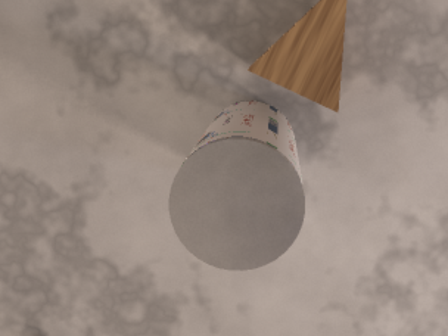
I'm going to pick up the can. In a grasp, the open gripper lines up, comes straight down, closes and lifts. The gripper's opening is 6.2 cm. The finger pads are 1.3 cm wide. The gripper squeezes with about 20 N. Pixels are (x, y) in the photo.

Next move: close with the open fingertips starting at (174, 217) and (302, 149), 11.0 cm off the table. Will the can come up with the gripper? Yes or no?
Yes
